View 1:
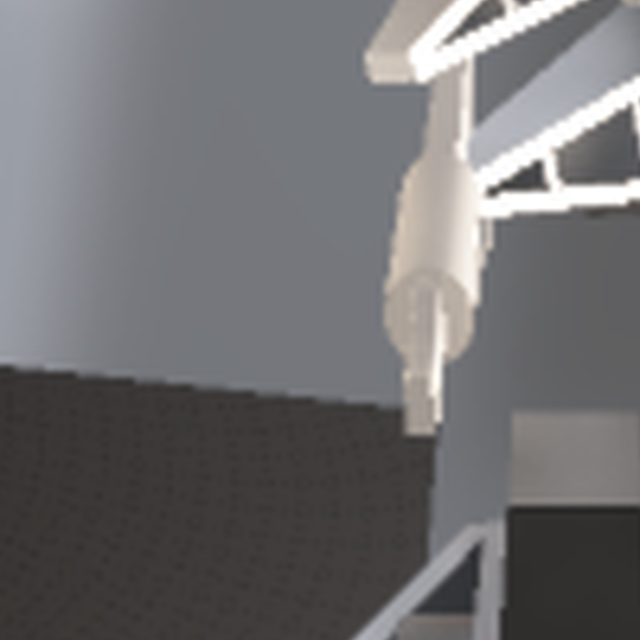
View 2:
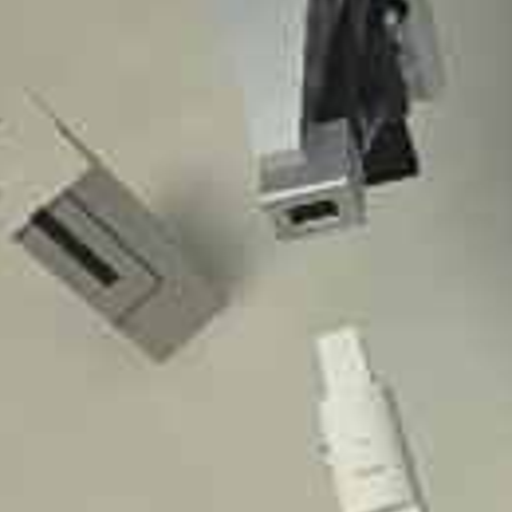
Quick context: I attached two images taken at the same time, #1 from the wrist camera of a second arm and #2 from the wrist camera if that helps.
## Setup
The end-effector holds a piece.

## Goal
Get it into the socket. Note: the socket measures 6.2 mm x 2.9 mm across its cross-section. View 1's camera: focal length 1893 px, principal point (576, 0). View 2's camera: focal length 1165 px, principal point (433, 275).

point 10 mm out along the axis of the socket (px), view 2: (312, 269)
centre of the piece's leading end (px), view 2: (338, 337)
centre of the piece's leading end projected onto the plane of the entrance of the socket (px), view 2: (337, 273)
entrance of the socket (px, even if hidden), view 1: (576, 486)
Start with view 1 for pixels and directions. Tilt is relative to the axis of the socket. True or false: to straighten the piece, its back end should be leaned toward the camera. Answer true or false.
false
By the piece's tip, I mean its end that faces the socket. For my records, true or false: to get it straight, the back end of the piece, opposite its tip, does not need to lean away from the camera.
False
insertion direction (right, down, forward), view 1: [0.00, 0.27, -0.96]
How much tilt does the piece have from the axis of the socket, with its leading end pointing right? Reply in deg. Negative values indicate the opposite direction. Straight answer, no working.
1.3
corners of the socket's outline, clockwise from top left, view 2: (285, 210), (333, 199), (339, 216), (292, 226)
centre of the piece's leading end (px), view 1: (419, 407)
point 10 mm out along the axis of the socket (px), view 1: (576, 413)
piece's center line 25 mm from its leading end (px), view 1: (439, 220)
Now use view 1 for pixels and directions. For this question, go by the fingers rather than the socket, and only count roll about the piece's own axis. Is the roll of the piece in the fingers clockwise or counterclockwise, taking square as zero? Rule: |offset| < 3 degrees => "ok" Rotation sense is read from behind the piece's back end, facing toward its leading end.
counterclockwise
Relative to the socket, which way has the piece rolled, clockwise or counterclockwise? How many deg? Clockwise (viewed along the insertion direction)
0.0 degrees
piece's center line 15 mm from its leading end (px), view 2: (361, 428)
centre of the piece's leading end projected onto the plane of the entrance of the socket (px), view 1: (406, 487)
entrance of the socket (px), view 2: (312, 213)
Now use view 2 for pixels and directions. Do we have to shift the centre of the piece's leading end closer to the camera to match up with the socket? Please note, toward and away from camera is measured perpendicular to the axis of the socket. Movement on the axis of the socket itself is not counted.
yes
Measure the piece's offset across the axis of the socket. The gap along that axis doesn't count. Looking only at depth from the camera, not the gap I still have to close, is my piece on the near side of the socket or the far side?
It's on the far side.
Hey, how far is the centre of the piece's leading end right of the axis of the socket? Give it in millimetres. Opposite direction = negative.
3
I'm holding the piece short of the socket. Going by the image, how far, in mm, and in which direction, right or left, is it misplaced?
3 mm, right
